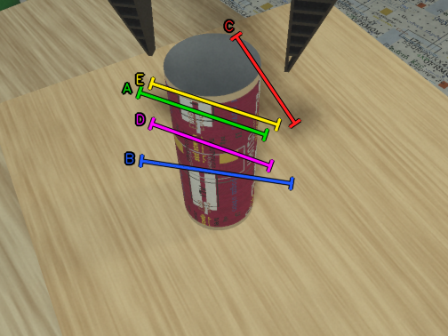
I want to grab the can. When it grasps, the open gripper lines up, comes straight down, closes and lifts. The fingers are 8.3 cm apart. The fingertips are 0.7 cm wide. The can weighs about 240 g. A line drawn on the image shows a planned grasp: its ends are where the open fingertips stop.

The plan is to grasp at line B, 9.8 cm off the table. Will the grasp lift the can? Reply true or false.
false
